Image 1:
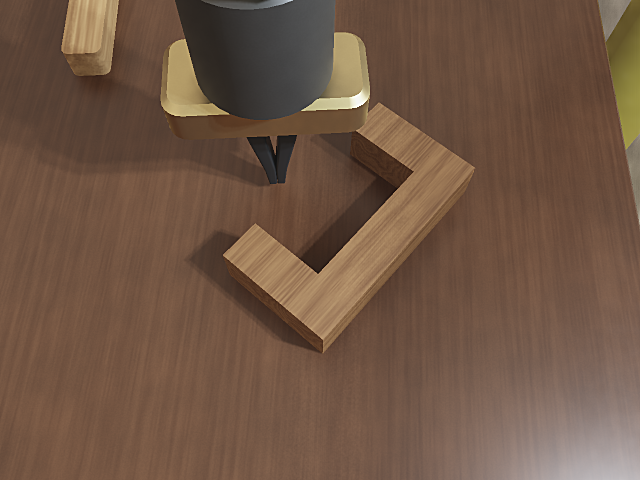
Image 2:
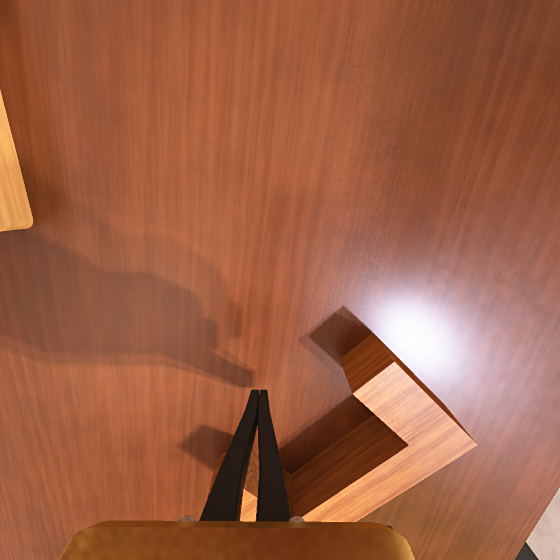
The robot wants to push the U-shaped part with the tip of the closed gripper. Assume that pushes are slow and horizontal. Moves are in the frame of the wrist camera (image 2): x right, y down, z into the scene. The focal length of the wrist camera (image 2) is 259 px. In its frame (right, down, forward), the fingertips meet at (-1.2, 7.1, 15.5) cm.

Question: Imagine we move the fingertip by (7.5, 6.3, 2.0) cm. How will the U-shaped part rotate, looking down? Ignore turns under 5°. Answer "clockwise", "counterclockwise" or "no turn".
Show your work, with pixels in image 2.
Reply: The push goes from (259, 398) to (373, 478).
In image 2, it goes mostly right.
The center of mass is at (340, 460). Projected to the push's height, it's at (338, 454).
The push's line passes through the center of mass.
Pushing right, through the center of mass, slides it with almost no turn.
Answer: no turn
